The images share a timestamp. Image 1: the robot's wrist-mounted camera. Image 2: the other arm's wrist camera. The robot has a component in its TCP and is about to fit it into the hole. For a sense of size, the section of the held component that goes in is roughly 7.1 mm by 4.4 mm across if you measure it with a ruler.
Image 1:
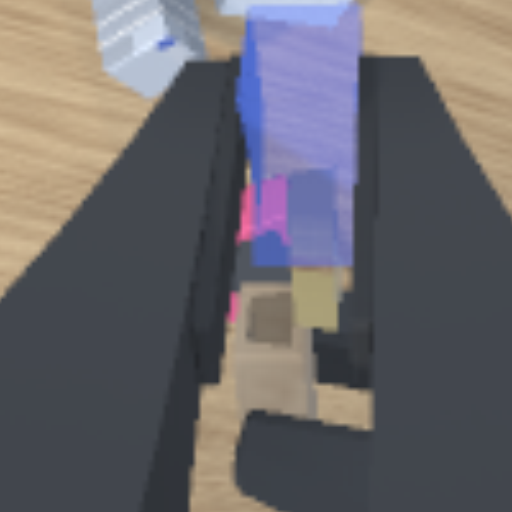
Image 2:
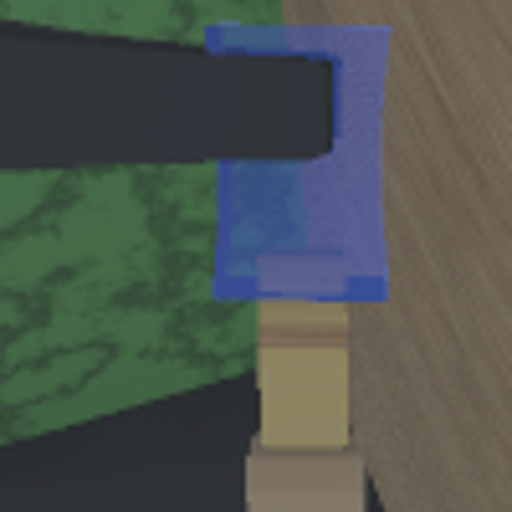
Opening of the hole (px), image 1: (270, 318)
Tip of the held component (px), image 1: (318, 305)
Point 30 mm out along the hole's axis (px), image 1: (249, 99)
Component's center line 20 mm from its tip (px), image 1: (308, 162)
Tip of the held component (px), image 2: (305, 441)
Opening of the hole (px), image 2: (307, 442)
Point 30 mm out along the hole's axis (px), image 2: (299, 91)
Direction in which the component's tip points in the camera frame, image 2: [-0.01, 0.95, 0.30]
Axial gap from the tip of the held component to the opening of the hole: 1.6 mm
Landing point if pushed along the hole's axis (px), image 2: (306, 459)
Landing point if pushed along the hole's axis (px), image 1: (318, 316)
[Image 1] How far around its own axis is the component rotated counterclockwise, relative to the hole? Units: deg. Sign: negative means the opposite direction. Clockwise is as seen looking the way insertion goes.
0
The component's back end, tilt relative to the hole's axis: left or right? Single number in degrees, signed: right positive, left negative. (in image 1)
0
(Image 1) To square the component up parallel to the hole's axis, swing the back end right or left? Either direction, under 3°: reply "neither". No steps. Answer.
neither
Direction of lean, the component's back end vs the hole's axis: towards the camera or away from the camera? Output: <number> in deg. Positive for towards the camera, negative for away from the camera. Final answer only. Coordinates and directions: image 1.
-1
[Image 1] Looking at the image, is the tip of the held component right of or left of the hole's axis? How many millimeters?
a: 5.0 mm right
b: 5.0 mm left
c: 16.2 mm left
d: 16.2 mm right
a
